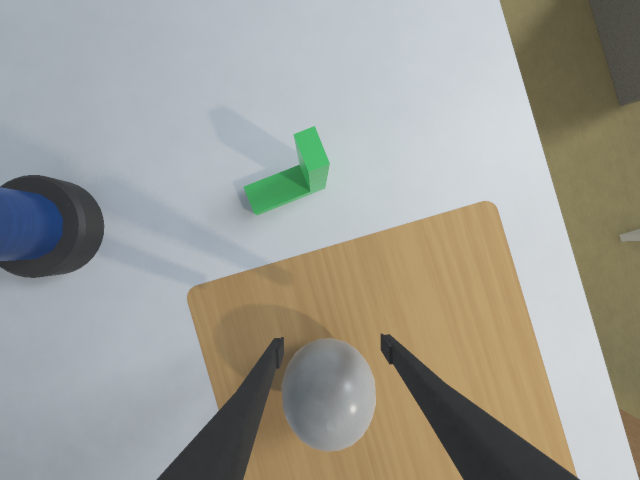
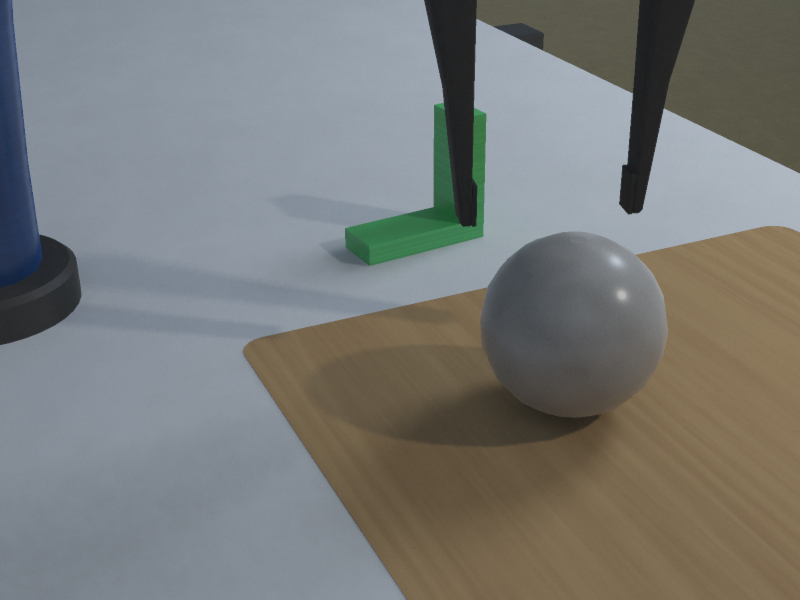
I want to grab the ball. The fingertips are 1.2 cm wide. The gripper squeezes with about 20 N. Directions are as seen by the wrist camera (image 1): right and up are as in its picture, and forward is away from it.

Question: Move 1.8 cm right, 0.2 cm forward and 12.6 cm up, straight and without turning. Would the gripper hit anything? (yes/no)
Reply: yes
